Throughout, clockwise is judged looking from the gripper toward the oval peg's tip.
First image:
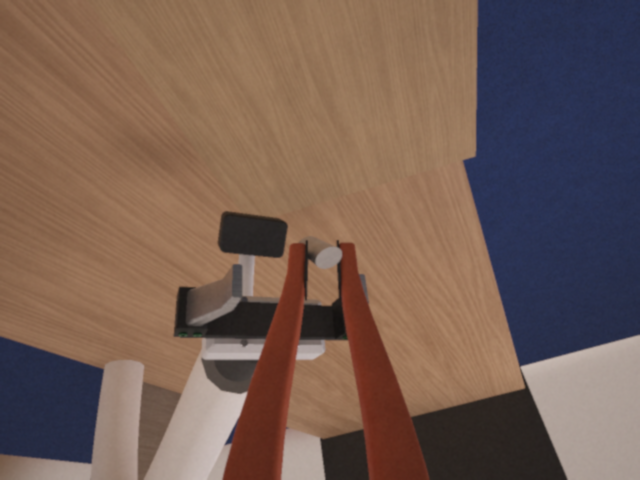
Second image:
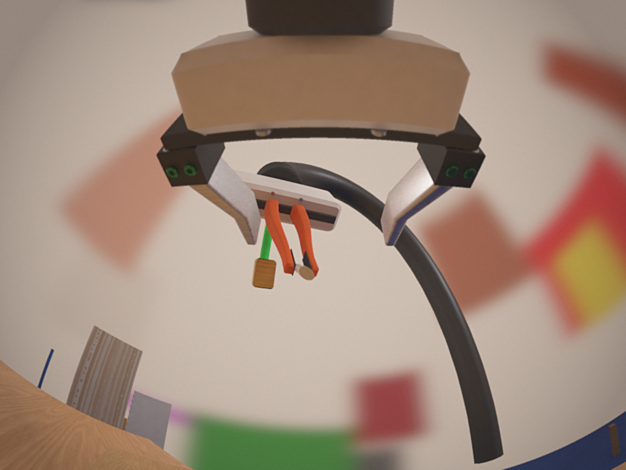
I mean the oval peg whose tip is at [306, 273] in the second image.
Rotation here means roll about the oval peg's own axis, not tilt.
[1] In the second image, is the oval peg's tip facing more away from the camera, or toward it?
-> toward

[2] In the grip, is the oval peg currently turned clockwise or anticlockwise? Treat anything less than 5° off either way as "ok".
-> anticlockwise
